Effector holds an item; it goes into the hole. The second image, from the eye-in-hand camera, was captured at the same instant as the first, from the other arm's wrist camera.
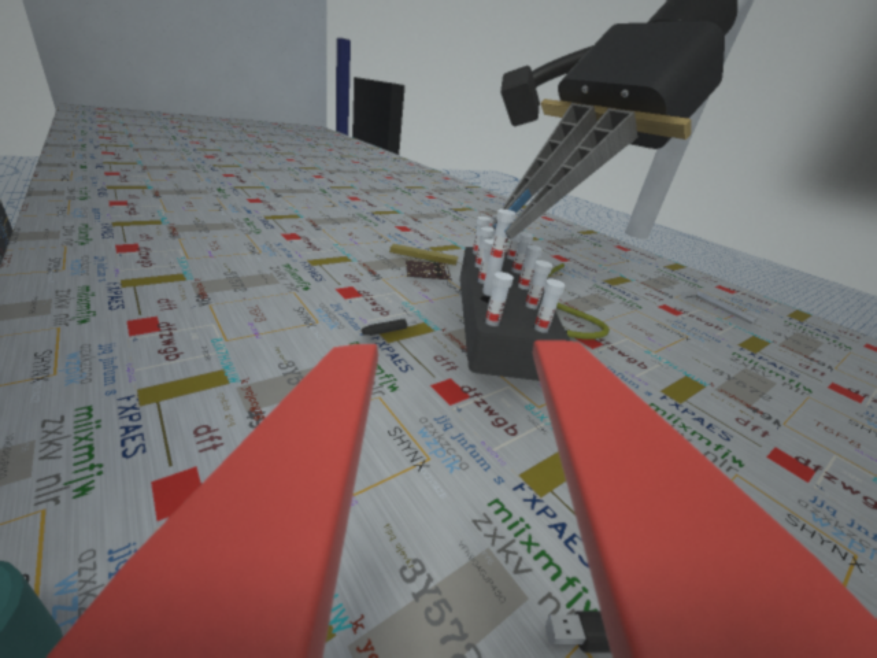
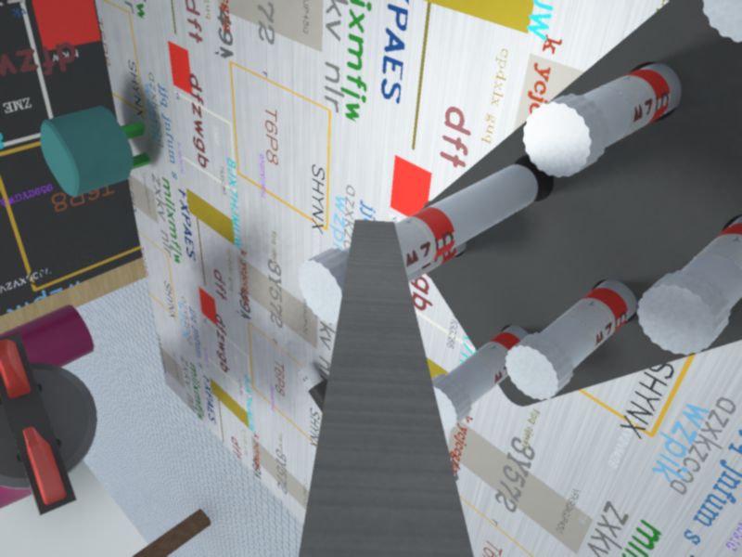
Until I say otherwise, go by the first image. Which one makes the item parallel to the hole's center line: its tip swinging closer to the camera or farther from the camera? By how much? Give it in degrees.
0 degrees
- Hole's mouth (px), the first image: x=487, y=299
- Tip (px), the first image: x=488, y=293
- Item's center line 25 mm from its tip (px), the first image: x=495, y=264
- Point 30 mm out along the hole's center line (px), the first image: x=495, y=265
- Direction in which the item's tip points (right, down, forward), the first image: [-0.14, 0.85, 0.51]
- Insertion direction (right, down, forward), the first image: [-0.14, 0.85, 0.50]
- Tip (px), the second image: x=520, y=184
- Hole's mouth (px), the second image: x=532, y=178
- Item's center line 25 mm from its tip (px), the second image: x=457, y=218
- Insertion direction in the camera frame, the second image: [0.70, -0.40, 0.59]
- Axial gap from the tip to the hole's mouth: 5.6 mm
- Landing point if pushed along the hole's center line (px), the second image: x=533, y=177
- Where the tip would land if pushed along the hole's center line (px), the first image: x=487, y=299
